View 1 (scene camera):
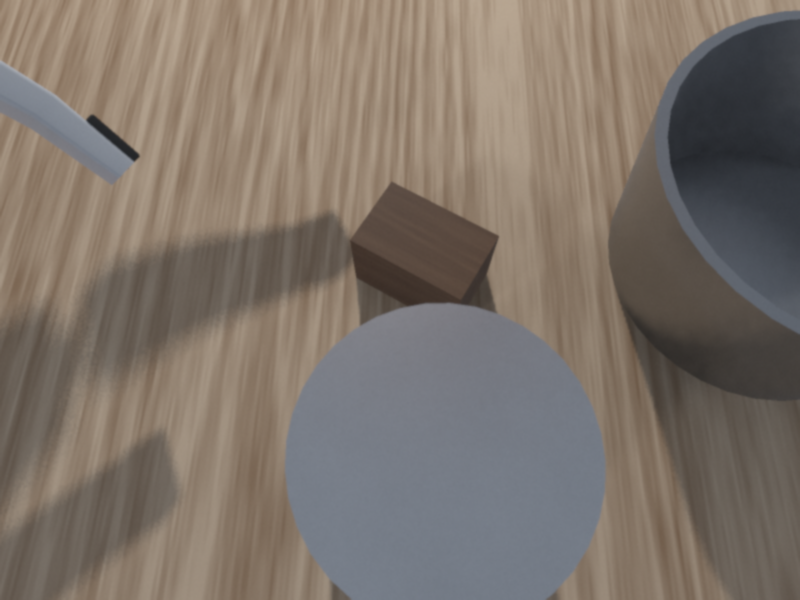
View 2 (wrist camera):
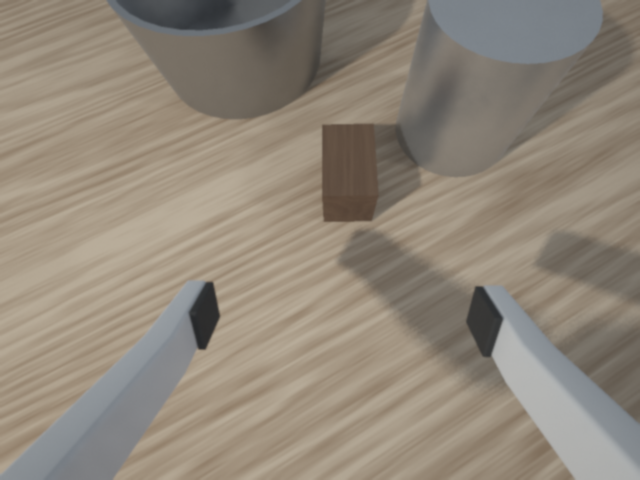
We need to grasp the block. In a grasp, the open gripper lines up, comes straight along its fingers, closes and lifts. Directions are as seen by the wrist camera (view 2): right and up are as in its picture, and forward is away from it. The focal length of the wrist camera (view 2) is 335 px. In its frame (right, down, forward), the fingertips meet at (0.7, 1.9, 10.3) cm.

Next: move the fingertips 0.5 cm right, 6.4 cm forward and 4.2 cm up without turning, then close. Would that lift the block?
Yes.
